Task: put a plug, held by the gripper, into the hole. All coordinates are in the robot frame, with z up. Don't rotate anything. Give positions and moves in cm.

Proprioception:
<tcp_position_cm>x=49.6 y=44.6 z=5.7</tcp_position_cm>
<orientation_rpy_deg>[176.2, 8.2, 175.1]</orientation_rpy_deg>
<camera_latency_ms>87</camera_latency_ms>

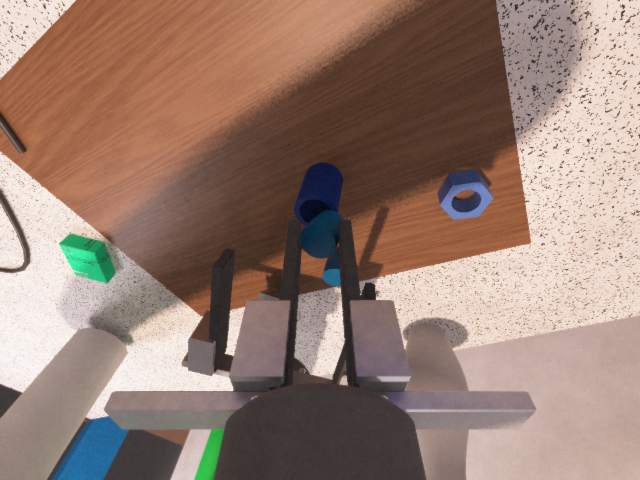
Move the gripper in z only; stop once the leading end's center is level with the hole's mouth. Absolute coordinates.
x=49.6 y=44.6 z=5.3
